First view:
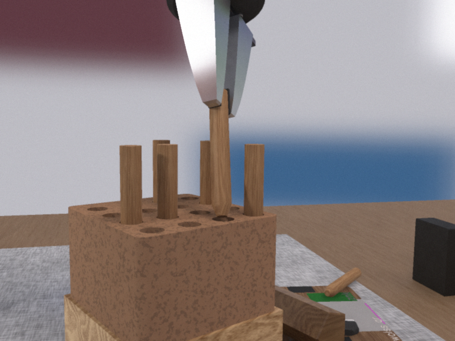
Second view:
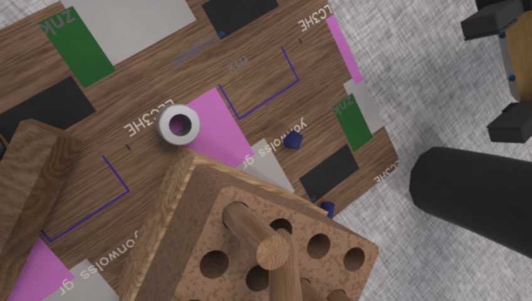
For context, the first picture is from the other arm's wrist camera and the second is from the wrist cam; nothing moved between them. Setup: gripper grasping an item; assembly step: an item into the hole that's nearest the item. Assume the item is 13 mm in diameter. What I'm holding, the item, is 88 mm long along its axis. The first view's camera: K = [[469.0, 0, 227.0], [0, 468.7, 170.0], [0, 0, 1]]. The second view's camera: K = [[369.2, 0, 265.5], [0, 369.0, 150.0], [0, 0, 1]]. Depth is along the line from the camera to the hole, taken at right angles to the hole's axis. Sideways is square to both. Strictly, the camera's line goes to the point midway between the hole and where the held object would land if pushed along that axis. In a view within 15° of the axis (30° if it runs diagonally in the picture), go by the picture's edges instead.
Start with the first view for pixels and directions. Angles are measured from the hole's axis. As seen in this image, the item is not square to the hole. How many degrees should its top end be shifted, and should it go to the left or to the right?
2 degrees, to the right

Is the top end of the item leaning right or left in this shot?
Left.

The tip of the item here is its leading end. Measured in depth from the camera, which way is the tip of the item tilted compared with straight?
Toward the camera
